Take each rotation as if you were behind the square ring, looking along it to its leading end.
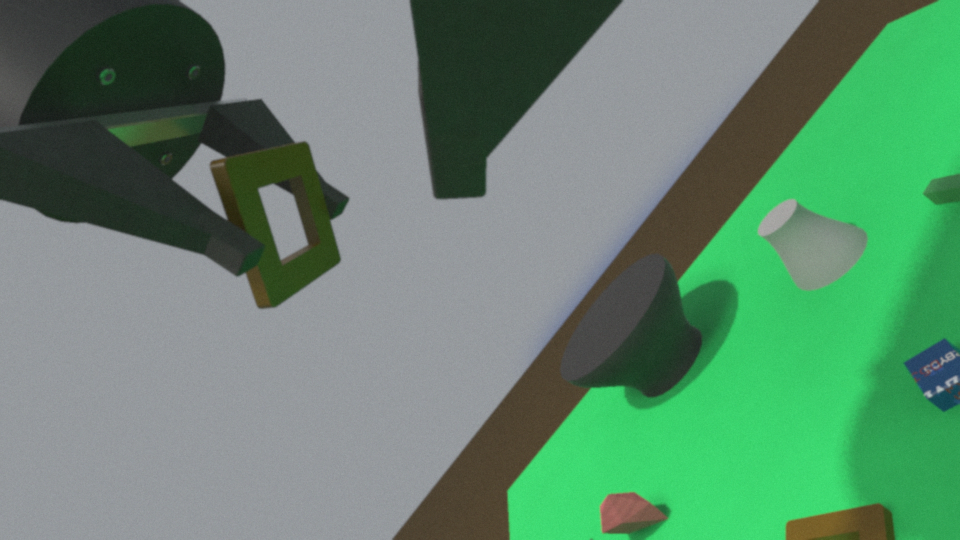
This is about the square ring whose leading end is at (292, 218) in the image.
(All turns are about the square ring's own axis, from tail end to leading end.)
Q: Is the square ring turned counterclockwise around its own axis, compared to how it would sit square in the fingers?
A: yes
